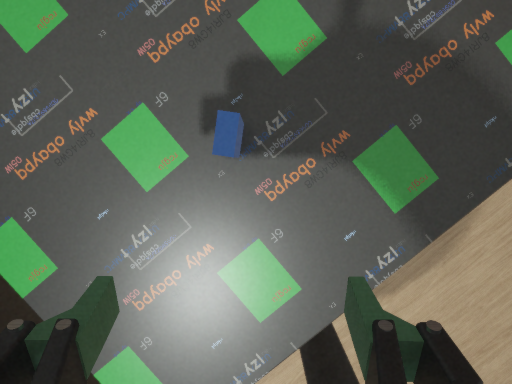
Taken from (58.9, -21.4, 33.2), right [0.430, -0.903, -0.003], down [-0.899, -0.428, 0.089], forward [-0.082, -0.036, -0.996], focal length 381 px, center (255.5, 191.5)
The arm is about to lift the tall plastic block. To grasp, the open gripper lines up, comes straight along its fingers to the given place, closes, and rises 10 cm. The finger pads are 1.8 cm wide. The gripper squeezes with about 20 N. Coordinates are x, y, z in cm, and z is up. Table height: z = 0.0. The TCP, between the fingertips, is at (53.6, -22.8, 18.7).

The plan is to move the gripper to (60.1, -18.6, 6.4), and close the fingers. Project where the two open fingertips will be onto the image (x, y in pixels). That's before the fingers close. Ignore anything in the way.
(163, 124) and (293, 124)

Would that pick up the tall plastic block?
Yes

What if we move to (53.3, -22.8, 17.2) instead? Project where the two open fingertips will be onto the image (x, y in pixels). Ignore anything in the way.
(126, 287) and (334, 288)

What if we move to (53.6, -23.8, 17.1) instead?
(150, 291) and (358, 291)

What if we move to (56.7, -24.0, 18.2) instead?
(178, 235) and (403, 235)

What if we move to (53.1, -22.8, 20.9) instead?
(87, 329) and (354, 330)

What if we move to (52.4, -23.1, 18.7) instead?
(112, 323) and (340, 324)

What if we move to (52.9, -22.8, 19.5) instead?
(101, 317) and (342, 318)

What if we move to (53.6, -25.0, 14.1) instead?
(188, 280) and (363, 281)

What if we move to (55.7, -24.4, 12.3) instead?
(199, 232) and (361, 232)
